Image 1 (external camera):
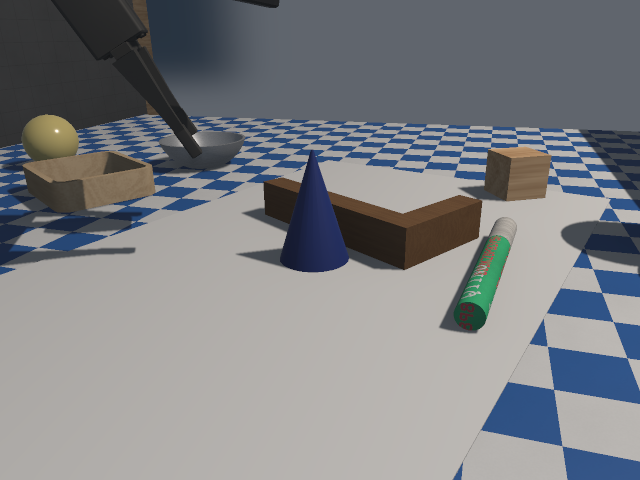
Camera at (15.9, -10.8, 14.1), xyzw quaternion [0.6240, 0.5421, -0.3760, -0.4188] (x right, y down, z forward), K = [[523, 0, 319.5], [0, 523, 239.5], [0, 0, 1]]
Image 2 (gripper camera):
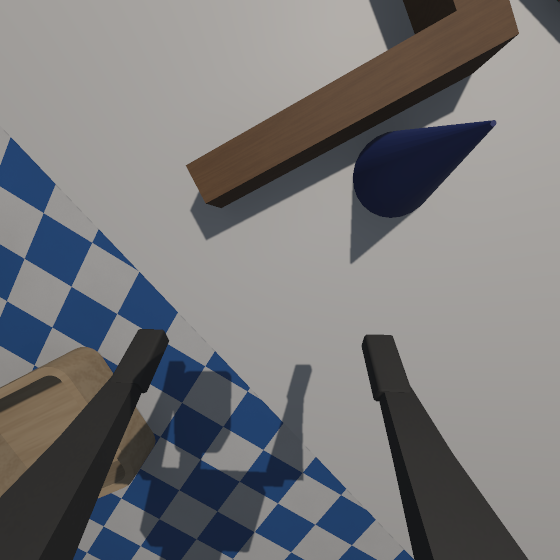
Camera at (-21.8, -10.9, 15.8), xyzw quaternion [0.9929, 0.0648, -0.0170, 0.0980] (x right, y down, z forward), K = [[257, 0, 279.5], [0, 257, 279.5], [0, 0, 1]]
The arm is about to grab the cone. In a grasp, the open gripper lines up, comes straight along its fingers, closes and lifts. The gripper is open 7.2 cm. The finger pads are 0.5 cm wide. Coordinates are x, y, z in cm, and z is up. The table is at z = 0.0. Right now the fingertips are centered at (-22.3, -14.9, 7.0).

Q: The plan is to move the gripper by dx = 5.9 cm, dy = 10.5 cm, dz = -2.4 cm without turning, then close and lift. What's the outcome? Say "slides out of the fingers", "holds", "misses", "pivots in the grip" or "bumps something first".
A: misses
